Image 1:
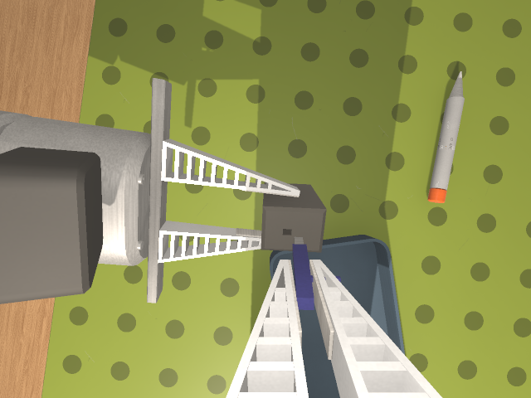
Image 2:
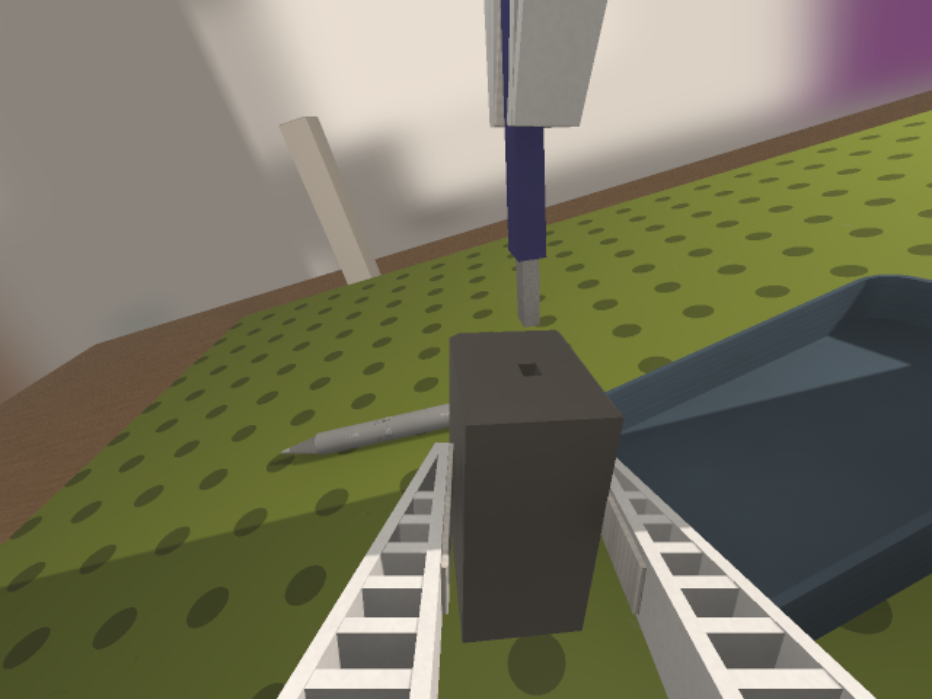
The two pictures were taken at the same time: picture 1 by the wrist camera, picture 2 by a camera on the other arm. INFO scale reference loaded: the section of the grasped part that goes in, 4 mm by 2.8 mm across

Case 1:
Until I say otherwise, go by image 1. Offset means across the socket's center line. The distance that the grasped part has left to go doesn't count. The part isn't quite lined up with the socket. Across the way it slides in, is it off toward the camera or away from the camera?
away

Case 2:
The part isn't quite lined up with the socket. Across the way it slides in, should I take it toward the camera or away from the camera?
toward

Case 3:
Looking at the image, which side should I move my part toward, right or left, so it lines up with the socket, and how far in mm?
Left, 5 mm

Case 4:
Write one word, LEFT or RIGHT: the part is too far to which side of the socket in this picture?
RIGHT

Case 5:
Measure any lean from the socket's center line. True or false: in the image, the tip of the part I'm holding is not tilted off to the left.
True

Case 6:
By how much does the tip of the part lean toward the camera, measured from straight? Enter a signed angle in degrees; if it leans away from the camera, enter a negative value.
-8°
